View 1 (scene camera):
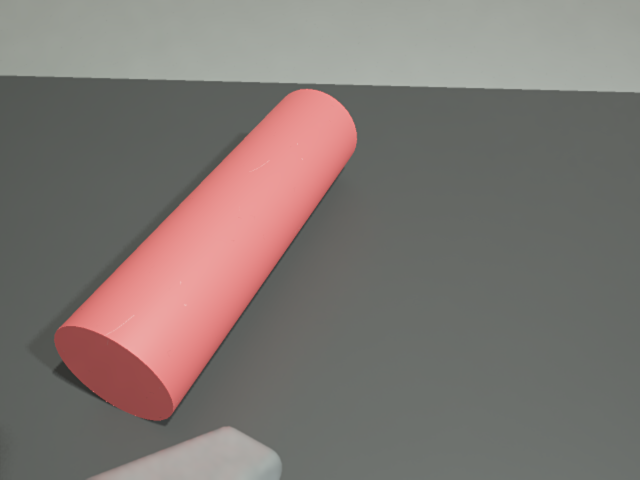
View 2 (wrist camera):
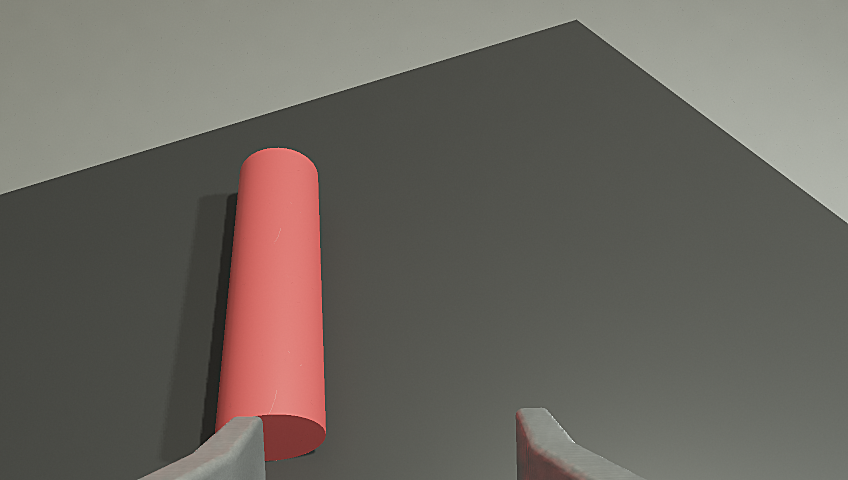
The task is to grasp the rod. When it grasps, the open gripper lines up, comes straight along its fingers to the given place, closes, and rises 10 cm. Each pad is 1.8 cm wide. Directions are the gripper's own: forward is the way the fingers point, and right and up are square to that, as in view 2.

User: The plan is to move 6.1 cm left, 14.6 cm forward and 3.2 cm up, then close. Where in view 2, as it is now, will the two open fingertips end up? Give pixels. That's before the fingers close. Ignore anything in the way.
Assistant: [214, 257] and [335, 253]

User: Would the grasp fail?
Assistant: No.

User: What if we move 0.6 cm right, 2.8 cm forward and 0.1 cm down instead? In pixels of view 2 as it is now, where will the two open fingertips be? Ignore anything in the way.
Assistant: [315, 414] and [523, 408]

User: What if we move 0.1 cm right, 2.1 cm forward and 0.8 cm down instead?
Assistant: [293, 450] and [510, 443]

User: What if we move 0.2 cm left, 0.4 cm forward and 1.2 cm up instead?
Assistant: [260, 397] and [505, 390]

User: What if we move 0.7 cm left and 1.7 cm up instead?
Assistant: [228, 381] and [482, 374]

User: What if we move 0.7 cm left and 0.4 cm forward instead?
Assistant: [237, 449] and [481, 442]

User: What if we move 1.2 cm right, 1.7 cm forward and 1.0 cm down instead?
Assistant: [331, 464] and [553, 458]

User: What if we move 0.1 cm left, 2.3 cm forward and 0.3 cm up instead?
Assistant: [283, 409] and [498, 402]
